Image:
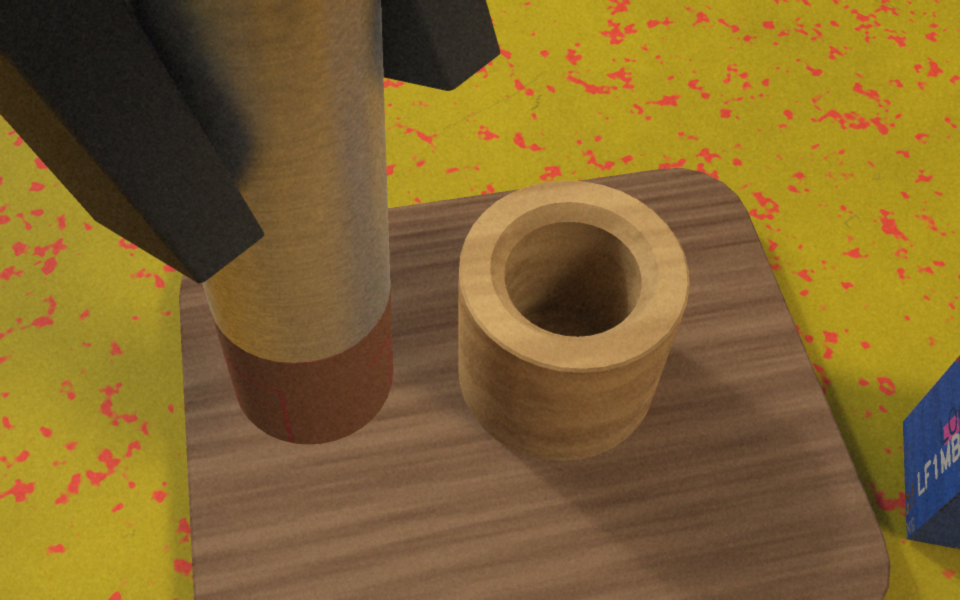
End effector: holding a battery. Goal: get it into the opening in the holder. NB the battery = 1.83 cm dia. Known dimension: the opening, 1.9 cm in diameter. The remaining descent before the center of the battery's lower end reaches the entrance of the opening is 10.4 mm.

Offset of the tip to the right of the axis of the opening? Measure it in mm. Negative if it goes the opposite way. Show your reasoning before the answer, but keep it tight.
Tip at (314, 374), opening at (574, 269)
Gap along the axis ≈ 10.4 mm
Pushed straight in, it lands at (324, 413)
Its miss has a component of 249.9 px to the left
Scale that way ≈ 7.67 px/mm
Offset = 249.9 / 7.67 = 32.6 mm
So: -32.6

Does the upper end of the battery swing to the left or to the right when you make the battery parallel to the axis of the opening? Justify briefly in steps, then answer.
Tip at (314, 374)
50 mm back along its center line: (261, 44)
If it were straight, that would be at (236, 60)
The difference has a component of 22.2 px to the right
At about 13.35 px/mm, that's 22.2 / 13.35 = 1.7 mm
Its upper end leans asin(1.7 / 50) = 2° that way, so its tip points to the left
So: Left

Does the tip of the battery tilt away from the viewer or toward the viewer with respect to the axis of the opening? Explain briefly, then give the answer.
If it were straight, the battery would be seen about 29° from end-on
It's seen about 30° from end-on
Its upper end leans 30 - 29 = 1° away from the viewer, so its tip points toward the viewer
So: Toward

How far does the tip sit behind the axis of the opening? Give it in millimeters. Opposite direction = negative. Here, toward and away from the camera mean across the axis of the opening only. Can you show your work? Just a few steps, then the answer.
Tip at (314, 374), opening at (574, 269)
Gap along the axis ≈ 10.4 mm
Pushed straight in, it lands at (324, 413)
Its miss has a component of 144.1 px toward the viewer
Scale that way ≈ 6.65 px/mm
Offset = 144.1 / 6.65 = 21.7 mm
So: -21.7

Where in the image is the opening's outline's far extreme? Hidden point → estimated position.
(570, 213)

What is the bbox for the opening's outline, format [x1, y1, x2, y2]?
[505, 213, 643, 328]

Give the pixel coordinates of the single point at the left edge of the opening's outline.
(505, 269)

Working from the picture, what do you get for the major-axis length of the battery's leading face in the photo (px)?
159 px

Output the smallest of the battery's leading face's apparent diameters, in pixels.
135 px

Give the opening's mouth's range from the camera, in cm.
14.1 cm

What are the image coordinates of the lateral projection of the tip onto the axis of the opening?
(582, 223)
